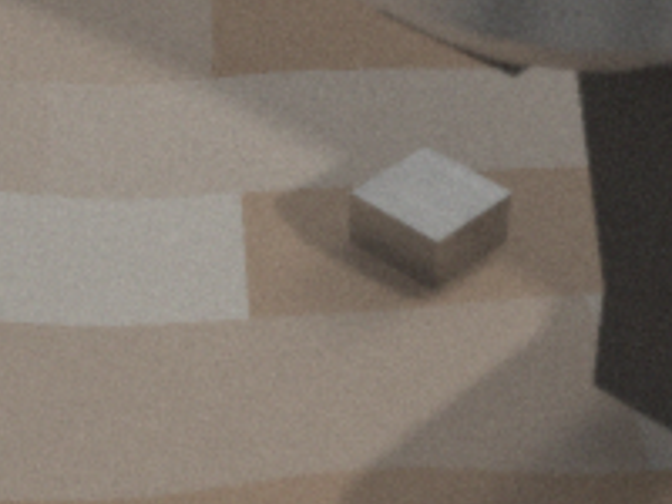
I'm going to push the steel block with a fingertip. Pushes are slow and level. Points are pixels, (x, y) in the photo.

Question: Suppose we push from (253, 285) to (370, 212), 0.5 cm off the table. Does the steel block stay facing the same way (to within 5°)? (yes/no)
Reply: no
